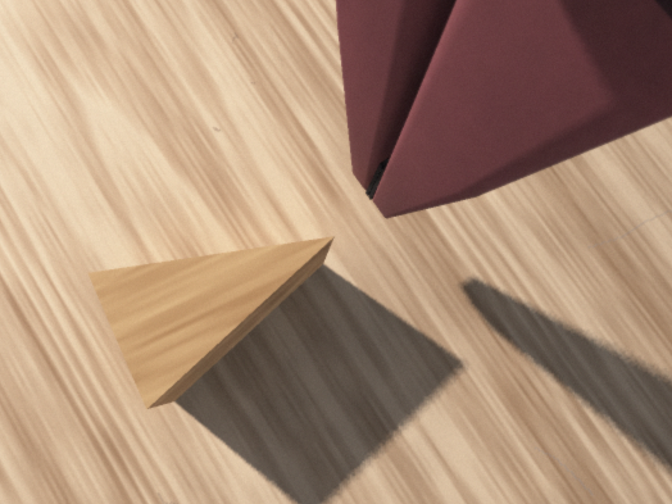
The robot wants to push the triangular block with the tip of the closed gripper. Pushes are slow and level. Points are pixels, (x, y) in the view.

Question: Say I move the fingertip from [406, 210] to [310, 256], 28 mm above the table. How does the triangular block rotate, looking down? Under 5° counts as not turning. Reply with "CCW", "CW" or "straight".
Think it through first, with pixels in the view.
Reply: In the view, it goes mostly left.
The center of mass is at [200, 312]. Projected to the push's height, it's at [197, 309].
The push's line passes through the center of mass.
Pushing left, through the center of mass, slides it with almost no turn.
Answer: straight
